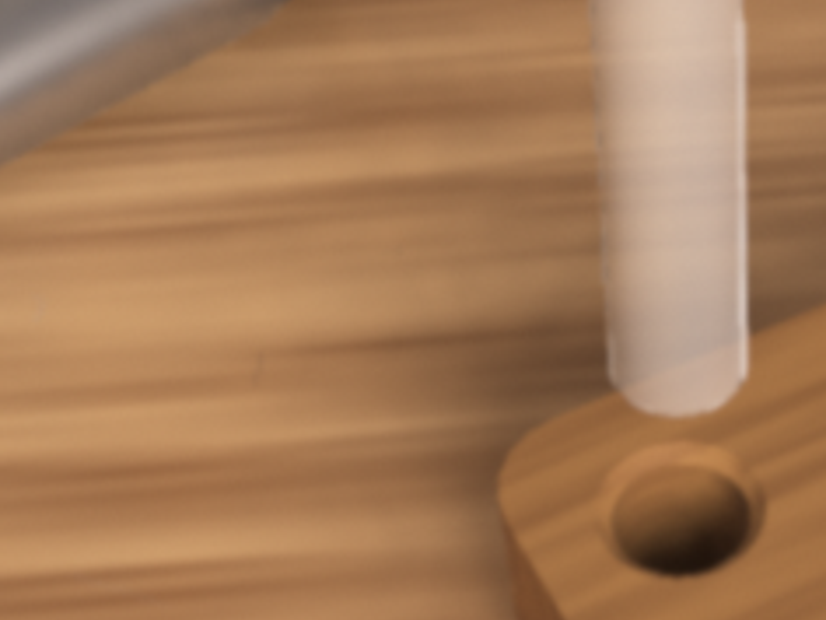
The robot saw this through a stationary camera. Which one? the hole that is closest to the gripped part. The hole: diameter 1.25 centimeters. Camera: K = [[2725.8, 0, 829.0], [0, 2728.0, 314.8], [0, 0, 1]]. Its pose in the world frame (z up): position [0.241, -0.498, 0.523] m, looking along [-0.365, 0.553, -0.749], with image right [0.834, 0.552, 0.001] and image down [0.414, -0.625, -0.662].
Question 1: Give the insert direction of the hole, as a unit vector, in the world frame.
[0.00, 0.00, -1.00]

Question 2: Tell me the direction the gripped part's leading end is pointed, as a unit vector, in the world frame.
[0.08, -0.14, -0.99]

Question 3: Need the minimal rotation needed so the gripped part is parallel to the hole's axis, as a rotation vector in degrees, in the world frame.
[8, 4, 0]

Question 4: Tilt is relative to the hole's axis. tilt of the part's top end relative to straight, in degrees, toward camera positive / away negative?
-8.9°

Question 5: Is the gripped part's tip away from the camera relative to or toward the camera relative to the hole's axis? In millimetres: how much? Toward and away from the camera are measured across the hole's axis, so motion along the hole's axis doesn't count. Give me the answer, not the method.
away, 0.7 mm

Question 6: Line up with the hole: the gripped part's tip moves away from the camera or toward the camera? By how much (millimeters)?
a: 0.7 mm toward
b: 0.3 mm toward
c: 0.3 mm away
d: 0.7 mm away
a

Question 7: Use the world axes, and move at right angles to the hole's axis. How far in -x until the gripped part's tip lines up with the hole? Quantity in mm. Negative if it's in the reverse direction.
0.0

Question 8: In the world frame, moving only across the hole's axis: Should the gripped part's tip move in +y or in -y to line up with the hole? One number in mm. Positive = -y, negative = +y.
0.9

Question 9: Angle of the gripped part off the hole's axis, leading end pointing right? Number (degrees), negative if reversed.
-1.3

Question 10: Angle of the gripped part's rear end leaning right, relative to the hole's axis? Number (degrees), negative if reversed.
1.3
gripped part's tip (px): (678, 375)
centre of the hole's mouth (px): (680, 509)
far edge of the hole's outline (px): (677, 454)
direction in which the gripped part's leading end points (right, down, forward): [-0.01, 0.77, 0.64]
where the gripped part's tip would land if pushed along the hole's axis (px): (686, 502)
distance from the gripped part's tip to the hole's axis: 0.9 mm
